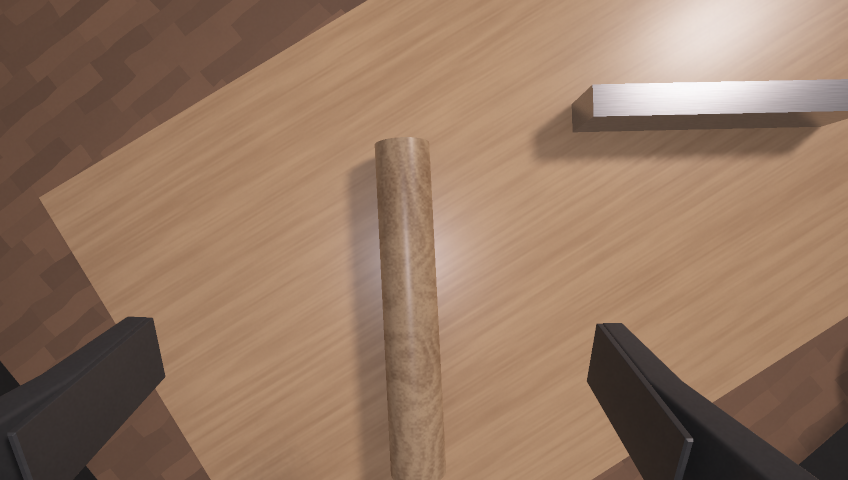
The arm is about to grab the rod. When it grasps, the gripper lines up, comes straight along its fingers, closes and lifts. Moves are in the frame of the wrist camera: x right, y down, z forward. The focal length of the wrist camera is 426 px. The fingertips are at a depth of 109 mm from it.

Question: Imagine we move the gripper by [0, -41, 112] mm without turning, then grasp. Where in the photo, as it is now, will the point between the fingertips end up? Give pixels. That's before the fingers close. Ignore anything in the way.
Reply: [401, 215]

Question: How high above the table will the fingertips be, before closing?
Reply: 31 mm

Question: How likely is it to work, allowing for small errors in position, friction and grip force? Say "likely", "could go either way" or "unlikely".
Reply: unlikely

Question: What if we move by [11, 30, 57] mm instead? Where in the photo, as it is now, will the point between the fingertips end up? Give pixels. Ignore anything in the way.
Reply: [421, 389]

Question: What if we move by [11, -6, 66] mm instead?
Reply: [422, 292]
